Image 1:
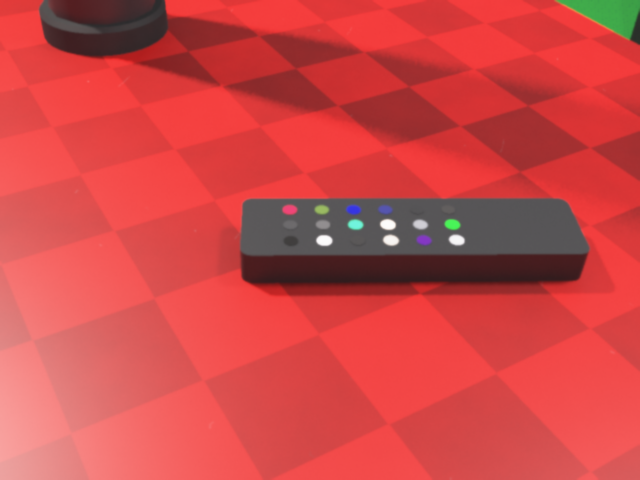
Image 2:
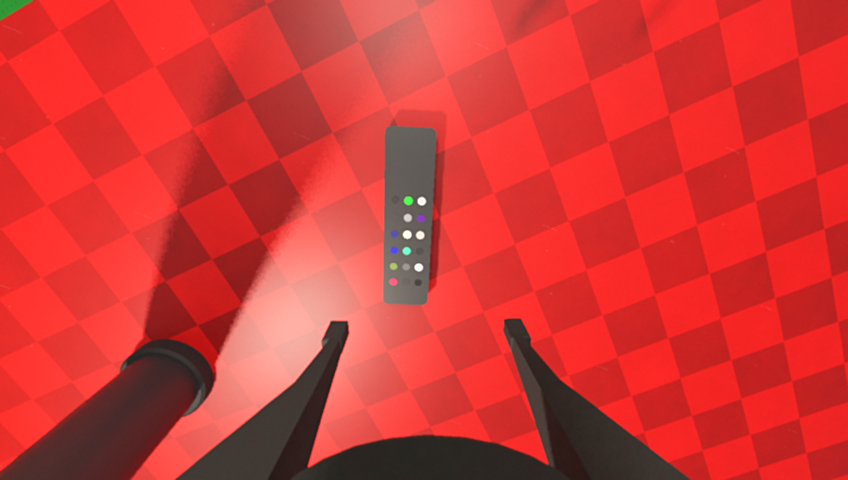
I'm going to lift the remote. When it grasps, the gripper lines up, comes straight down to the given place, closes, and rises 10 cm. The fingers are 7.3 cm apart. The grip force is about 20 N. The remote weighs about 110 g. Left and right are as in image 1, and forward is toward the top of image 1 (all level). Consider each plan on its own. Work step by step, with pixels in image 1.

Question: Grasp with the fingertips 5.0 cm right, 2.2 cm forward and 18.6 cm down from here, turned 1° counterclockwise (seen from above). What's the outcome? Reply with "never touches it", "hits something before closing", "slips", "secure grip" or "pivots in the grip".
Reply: Open fingertips: (475, 195) and (518, 287)
Their height above the table: 0.6 cm
Way in: clear.
The fingers overlap it by 1.1 cm from their tips.
Width at the pads: 4.4 cm
Once gripped, the pads press on it head-on.
Weight: about 110 g
Center of mass: (410, 238), 4.5 cm horizontally from the middle of where it's gripped
The pads can hold that.
Answer: secure grip

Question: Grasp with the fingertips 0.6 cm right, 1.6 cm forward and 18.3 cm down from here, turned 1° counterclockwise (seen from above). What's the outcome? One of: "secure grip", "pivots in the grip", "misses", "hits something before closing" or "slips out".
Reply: Open fingertips: (396, 195) and (428, 289)
Their height above the table: 0.9 cm
Way in: clear.
The fingers overlap it by 0.9 cm from their tips.
Width at the pads: 4.4 cm
Once gripped, the pads press on it about 5° from head-on.
Weight: about 110 g
Center of mass: (410, 238), 0.2 cm horizontally from the middle of where it's gripped
The pads can hold that.
Answer: secure grip

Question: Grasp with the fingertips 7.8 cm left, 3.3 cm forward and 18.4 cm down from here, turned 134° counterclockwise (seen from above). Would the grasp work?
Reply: Open fingertips: (192, 246) and (291, 182)
Their height above the table: 0.9 cm
Way in: clear.
The fingers overlap it by 0.9 cm from their tips.
They only catch its edge, so the first finger pushes it aside.
Answer: No.

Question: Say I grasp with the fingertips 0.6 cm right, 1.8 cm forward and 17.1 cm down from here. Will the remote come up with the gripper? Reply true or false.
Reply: Open fingertips: (400, 174) and (430, 266)
Their height above the table: 2.1 cm
Way in: clear.
Between the pads: nothing. They close 0.3 cm short of it.
Answer: false
